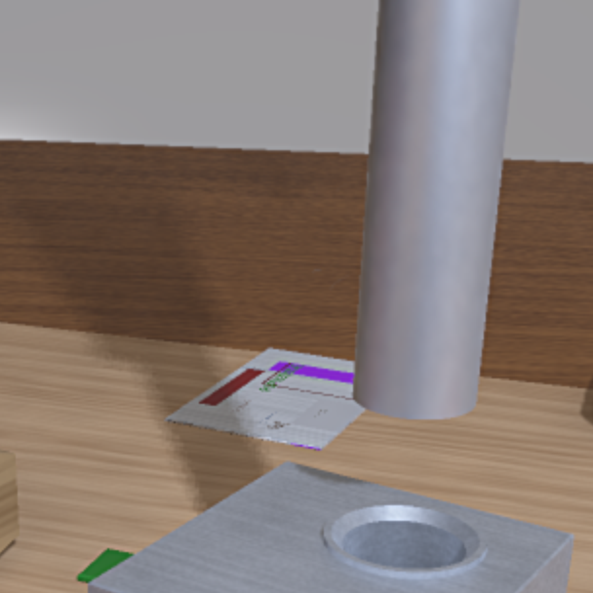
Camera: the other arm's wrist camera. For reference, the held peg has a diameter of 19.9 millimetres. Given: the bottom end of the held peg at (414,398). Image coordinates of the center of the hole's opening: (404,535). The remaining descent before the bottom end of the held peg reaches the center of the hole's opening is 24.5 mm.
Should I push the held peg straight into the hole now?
Yes. It's lined up and straight, so guide it straight in.
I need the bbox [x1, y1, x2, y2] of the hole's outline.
[343, 510, 467, 563]
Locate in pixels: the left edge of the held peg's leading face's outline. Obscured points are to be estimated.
(352,393)
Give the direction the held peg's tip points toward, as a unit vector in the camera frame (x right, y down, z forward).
[-0.03, 0.90, 0.43]
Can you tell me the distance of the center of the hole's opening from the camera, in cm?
22.9 cm
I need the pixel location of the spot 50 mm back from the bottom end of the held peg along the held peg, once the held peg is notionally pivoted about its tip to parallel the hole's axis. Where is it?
(442,71)
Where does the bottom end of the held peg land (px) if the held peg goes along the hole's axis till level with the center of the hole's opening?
(402,535)
